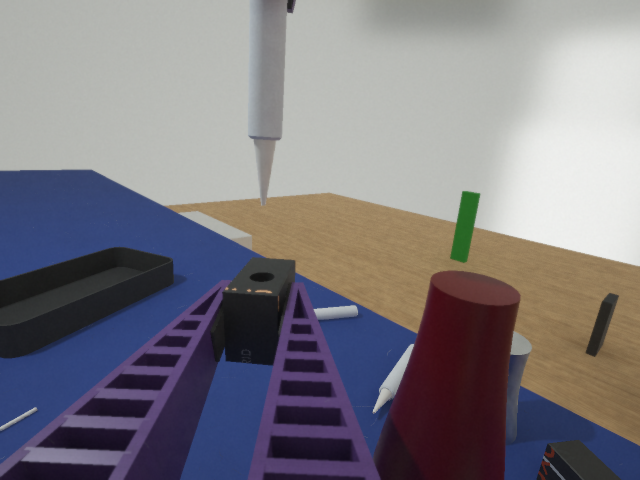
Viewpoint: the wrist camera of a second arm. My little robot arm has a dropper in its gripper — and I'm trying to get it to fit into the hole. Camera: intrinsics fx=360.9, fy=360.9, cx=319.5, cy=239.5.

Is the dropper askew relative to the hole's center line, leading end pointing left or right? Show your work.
Leading end at (263, 205)
50 mm back along its center line: (267, 54)
If it were straight, that would be at (261, 54)
The difference has a component of 5.6 px right
At about 3.1 px/mm, that's 5.6 / 3.1 = 1.8 mm
Its rear end leans asin(1.8 / 50) = 2° that way, so its leading end points left
Answer: left

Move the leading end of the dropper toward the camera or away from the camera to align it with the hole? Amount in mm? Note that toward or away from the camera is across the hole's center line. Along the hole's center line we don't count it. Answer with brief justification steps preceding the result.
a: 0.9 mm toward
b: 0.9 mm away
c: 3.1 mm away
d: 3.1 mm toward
Leading end at (263, 205), hole at (262, 276)
Gap along the axis ≈ 26.9 mm
Pushed straight in, it lands at (264, 273)
Its miss has a component of 3.1 px away from the camera
Scale that way ≈ 0.99 px/mm
Offset = 3.1 / 0.99 = 3.1 mm
Answer: d

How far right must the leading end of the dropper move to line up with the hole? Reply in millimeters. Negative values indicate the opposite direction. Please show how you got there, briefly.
Leading end at (263, 205), hole at (262, 276)
Gap along the axis ≈ 26.9 mm
Pushed straight in, it lands at (264, 273)
Its miss has a component of 2.0 px right
Scale that way ≈ 2.64 px/mm
Offset = 2.0 / 2.64 = 0.8 mm
Answer: -0.8
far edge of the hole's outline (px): (262, 272)
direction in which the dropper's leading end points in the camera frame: [-0.07, 0.96, 0.28]
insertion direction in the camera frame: [-0.03, 0.96, 0.28]
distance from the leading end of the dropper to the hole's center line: 3.3 mm
